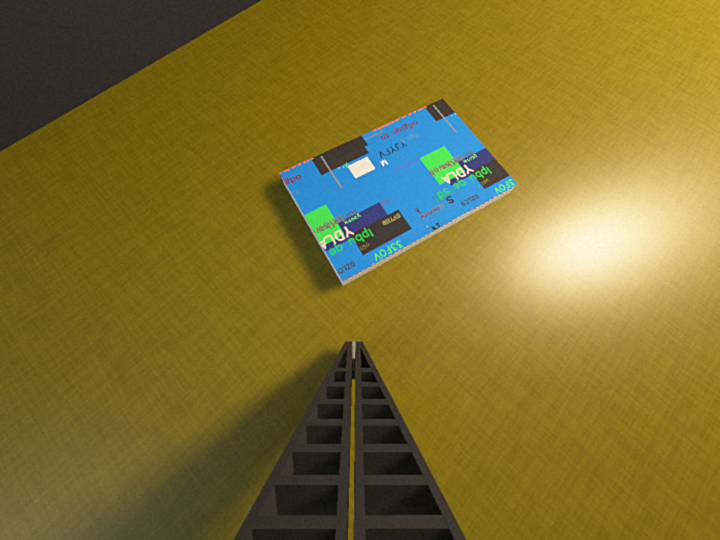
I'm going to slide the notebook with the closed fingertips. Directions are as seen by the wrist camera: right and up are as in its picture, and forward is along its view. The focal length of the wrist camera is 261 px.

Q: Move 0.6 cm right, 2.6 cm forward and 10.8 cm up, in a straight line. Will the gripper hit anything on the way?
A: Yes

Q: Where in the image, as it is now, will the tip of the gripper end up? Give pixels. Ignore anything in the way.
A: (362, 182)
